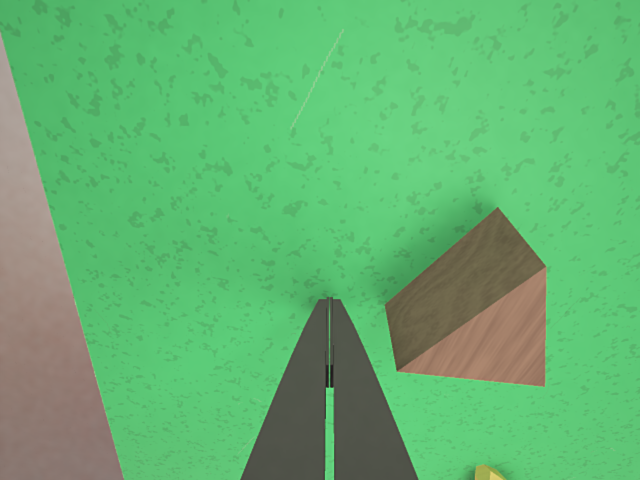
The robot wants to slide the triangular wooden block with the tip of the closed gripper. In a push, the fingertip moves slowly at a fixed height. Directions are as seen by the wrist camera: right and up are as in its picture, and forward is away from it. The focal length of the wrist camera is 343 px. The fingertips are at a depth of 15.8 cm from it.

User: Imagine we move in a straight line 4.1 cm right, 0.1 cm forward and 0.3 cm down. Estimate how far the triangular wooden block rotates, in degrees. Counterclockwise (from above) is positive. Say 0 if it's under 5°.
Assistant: 29

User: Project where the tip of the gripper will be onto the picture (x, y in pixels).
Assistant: [418, 314]
